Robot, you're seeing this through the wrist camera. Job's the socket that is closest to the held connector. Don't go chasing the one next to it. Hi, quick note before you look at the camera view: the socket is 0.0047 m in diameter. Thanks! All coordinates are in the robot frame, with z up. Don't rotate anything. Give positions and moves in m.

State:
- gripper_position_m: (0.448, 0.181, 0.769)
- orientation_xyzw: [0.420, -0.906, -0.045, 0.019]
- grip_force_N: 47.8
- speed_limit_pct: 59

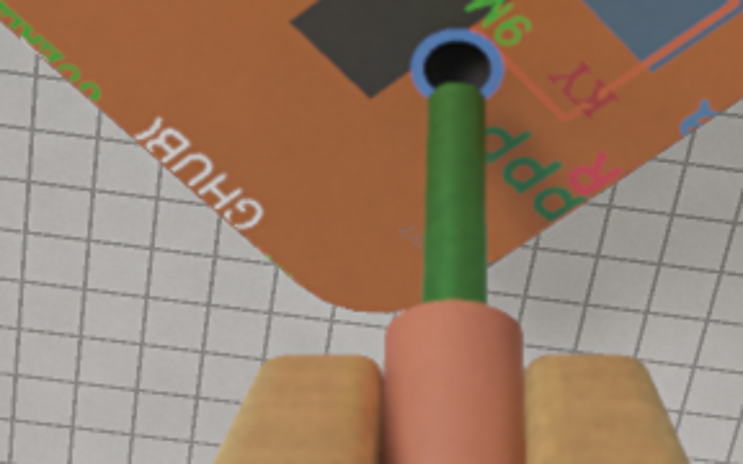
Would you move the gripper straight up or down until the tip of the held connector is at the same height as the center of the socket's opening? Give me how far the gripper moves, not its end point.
(0.000, 0.000, -0.002)
